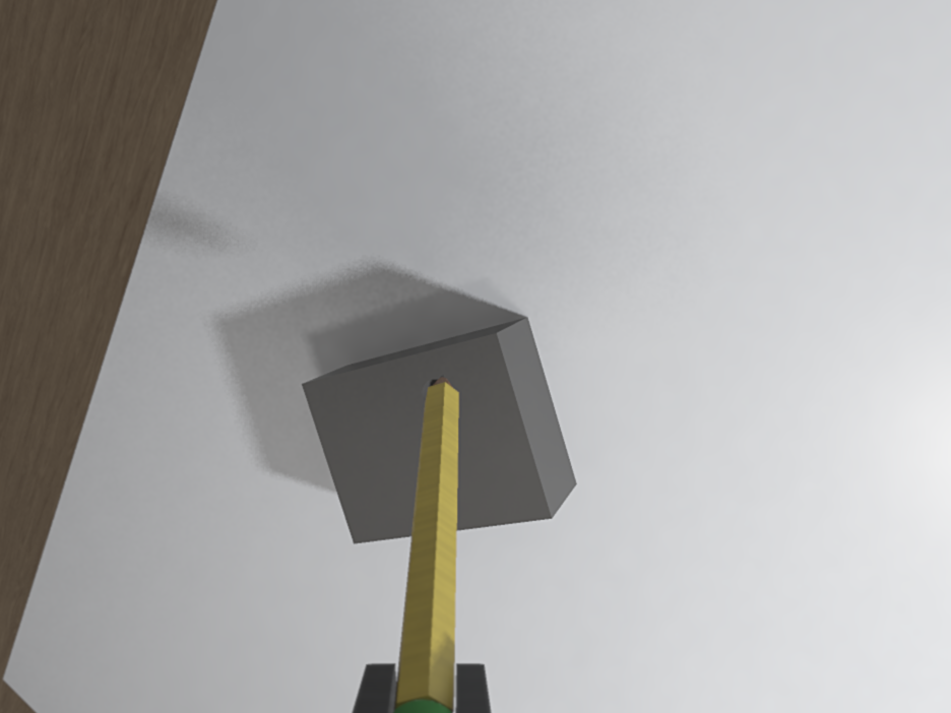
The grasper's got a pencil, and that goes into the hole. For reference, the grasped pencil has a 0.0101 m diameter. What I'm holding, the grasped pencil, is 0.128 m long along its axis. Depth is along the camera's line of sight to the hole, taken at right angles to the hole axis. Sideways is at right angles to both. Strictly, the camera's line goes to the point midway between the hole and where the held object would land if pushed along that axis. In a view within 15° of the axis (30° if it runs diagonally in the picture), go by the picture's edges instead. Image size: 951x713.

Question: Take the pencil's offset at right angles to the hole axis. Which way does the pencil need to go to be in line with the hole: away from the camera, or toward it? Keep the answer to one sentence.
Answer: It needs to go away from the camera.
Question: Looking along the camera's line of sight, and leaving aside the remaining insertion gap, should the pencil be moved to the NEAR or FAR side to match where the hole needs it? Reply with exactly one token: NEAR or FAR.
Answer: FAR
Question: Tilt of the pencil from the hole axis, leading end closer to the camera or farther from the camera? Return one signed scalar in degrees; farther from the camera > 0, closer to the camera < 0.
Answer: 14
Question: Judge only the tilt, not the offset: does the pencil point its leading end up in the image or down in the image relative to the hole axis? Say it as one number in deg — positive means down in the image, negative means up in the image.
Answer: -23
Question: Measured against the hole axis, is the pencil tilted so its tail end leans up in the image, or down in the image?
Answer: Down
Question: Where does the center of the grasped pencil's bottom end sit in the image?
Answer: [443, 376]
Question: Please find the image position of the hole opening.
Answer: [436, 394]
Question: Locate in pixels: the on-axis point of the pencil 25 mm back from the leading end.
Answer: [440, 418]
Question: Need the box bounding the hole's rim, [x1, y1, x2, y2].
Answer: [422, 379, 450, 409]
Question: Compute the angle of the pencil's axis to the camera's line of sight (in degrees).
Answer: 27
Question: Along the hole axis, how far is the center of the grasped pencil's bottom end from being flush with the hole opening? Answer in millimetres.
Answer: 24.7 mm
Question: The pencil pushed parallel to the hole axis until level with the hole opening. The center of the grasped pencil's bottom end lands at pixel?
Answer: [475, 358]
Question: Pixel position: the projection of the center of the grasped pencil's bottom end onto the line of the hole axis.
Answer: [400, 415]
